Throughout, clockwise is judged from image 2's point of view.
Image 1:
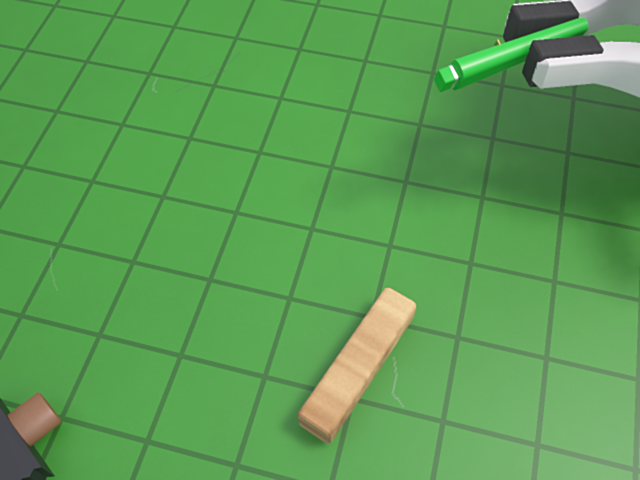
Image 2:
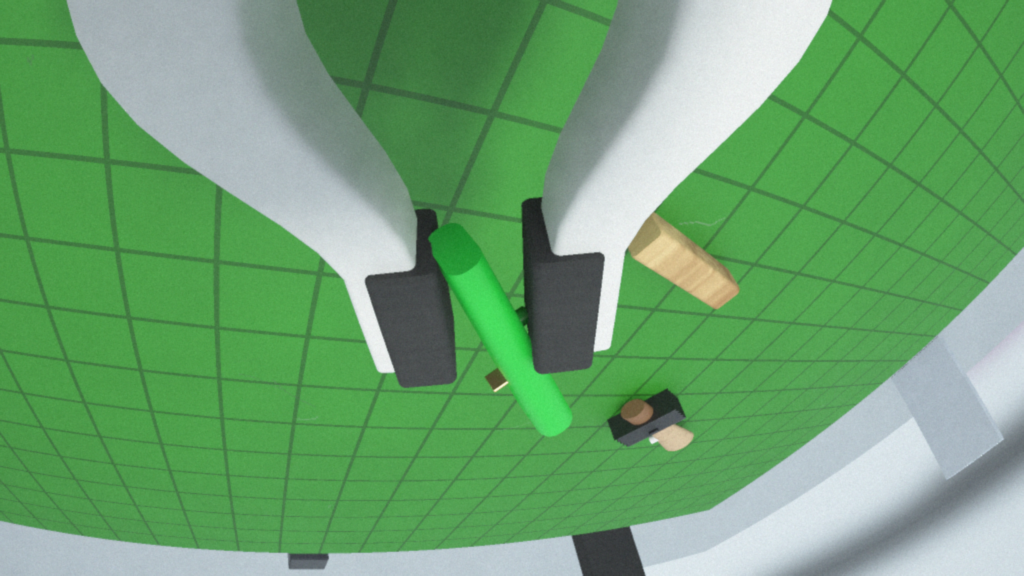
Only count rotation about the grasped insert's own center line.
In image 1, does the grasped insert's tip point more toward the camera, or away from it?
Toward
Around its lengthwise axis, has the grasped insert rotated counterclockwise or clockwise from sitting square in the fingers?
Counterclockwise
